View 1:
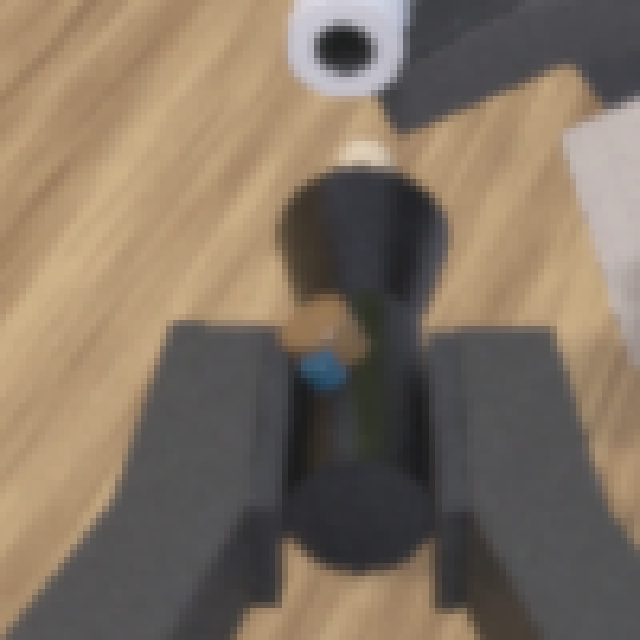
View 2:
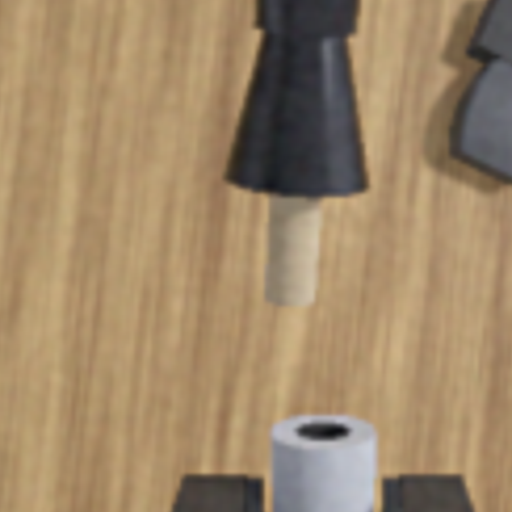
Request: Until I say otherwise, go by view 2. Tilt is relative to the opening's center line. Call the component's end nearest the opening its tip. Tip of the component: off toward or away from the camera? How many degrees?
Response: Away, 6°
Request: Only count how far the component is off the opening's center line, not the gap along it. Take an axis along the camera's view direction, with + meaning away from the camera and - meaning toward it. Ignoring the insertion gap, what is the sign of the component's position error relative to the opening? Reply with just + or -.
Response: -
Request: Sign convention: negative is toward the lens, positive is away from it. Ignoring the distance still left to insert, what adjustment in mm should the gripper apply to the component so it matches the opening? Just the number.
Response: 1.6
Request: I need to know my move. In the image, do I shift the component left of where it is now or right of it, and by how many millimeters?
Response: Right of it, 4.2 mm
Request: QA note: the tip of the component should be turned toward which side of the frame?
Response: Right
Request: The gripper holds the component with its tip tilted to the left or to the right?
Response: The tip is tilted to the left.
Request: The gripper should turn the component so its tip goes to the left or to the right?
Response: So the tip goes to the right.
